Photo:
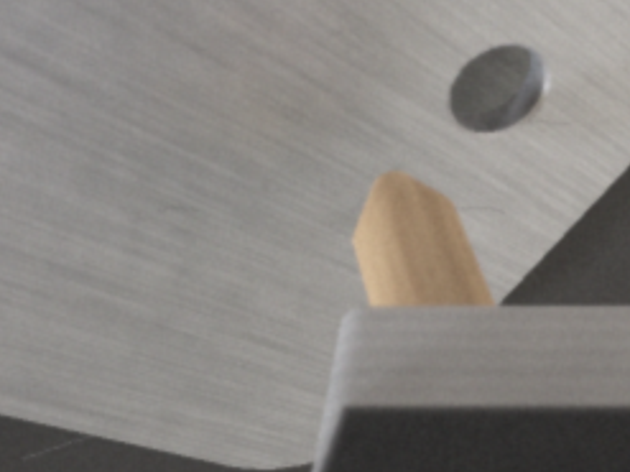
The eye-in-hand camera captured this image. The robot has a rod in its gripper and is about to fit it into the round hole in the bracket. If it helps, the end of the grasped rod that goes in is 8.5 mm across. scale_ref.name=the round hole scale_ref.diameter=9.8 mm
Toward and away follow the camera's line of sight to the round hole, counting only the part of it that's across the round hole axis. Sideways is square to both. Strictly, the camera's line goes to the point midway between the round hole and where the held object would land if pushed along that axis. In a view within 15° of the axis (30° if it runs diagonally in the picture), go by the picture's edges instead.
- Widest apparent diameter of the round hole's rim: 104 px
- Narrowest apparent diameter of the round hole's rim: 77 px
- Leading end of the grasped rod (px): (391, 184)
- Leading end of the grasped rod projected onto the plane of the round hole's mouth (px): (371, 142)
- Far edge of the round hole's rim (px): (517, 126)
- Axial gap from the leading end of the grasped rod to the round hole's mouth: 6.1 mm
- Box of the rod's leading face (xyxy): [372, 170, 409, 198]
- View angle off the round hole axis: 42 deg
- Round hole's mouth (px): (500, 92)

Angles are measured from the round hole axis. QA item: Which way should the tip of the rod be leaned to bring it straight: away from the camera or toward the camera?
The tip should be leaned 3° away from the camera.

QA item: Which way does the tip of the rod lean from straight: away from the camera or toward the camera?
The tip leans 3° toward the camera.

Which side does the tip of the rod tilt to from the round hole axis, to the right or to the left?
Right

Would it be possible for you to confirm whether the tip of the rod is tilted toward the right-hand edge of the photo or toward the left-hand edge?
It is tilted toward the right-hand edge.

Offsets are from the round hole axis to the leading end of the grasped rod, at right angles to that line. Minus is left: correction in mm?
12.3 mm

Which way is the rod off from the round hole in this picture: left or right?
left
